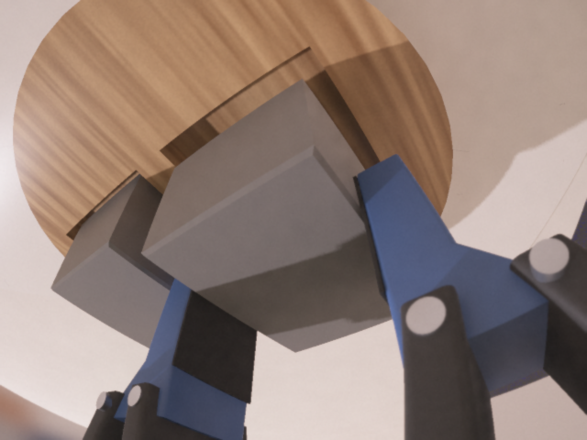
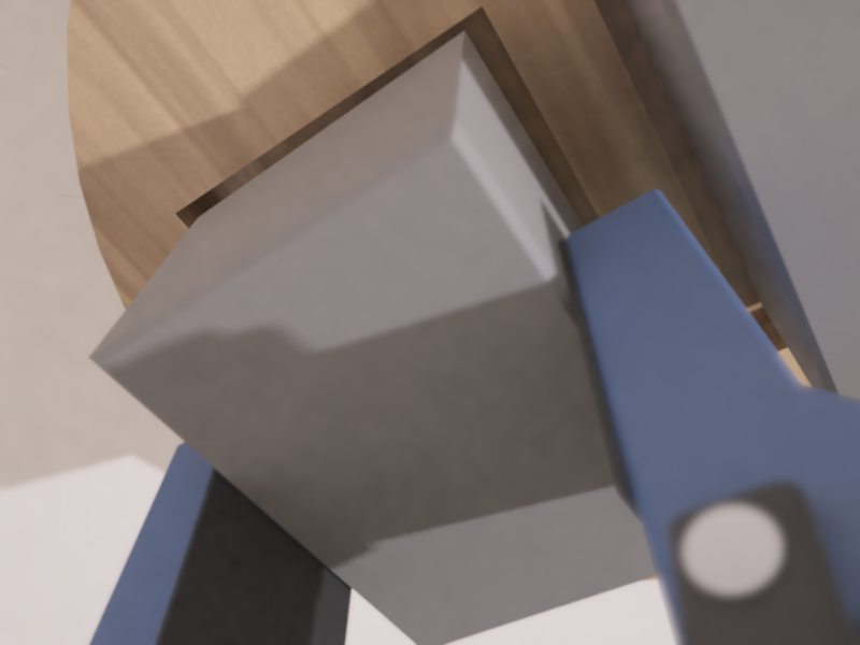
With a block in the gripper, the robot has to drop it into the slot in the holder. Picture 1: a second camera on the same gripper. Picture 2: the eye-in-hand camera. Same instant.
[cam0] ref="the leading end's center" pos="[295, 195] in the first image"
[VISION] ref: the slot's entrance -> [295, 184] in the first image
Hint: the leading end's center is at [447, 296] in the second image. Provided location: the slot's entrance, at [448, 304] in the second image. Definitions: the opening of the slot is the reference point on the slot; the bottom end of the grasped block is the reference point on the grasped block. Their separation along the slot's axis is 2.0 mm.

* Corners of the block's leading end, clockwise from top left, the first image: [179, 166], [301, 82], [394, 221], [291, 269]
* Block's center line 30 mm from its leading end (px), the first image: [300, 278]
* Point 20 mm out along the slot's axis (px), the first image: [298, 232]
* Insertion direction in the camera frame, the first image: [-0.03, -0.68, 0.73]
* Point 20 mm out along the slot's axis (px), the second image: [441, 391]
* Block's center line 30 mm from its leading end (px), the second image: [435, 444]
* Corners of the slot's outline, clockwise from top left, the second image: [175, 213], [482, 6], [691, 386], [426, 492]
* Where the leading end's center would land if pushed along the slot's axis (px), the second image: [448, 289]
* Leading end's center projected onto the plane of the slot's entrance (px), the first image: [295, 191]
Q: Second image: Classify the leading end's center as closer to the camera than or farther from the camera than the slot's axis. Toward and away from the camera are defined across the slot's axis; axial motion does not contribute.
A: Closer
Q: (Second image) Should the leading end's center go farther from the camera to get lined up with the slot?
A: Yes
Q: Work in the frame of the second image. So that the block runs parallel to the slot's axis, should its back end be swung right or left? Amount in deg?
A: 0°
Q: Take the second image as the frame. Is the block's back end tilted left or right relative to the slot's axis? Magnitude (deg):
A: 0°
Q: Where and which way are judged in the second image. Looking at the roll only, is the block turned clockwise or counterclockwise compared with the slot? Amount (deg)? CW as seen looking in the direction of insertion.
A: Counterclockwise, 1°
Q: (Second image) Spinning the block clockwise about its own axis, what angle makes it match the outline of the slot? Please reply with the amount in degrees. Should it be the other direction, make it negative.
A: 1
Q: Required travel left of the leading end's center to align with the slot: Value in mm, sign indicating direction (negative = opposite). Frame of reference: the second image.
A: 0
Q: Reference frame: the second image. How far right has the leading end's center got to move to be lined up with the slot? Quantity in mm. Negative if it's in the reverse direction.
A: 0
